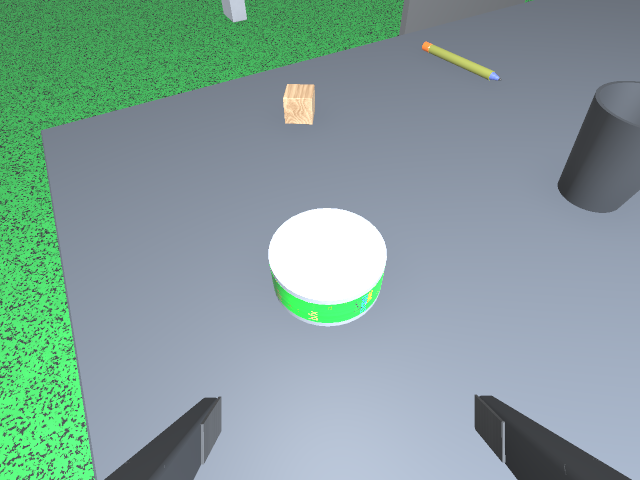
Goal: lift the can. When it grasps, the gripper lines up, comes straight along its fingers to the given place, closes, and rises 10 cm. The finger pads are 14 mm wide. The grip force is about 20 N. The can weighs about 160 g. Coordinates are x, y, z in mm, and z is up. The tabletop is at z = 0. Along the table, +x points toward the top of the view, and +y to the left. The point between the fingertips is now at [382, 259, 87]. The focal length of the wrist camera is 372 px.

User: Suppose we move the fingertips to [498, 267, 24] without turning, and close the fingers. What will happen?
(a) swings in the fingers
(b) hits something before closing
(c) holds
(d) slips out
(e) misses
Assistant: c

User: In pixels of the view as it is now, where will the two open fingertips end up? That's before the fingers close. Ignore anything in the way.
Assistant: [255, 269] and [393, 268]

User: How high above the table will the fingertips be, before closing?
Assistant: 24 mm
